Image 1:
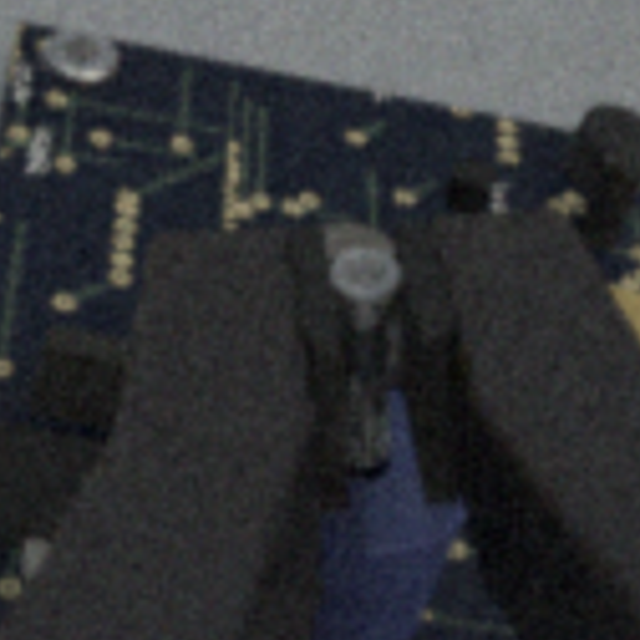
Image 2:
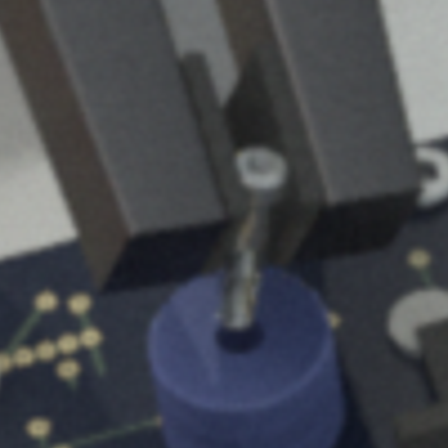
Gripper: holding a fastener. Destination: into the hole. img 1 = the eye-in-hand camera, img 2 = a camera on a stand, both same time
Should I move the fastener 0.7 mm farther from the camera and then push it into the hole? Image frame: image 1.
No. Swing the fastener's rear end 12.9 degrees right and 9.3 degrees farther from the camera, pivoting on its lower end. Then make that move, and slide it straight in.
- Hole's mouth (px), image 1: (359, 457)
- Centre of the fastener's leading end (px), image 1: (366, 449)
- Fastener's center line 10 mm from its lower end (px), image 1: (366, 346)
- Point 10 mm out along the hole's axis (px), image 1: (399, 348)
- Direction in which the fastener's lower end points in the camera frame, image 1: [0.06, 0.75, 0.66]
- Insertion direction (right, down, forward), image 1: [-0.20, 0.79, 0.58]
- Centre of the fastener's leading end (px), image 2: (234, 316)
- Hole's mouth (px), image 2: (239, 335)
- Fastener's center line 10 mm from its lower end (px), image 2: (249, 226)
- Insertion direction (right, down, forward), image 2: [0.05, 0.67, 0.74]
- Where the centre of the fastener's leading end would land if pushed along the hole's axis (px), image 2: (236, 328)
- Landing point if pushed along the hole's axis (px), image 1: (360, 466)
